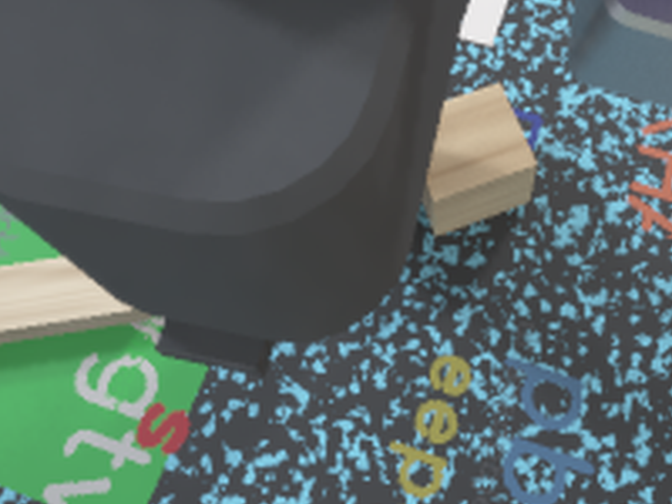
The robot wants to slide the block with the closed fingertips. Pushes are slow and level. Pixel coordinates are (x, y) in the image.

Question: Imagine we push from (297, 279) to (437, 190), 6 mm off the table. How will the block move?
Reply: It slides along with almost no turn.
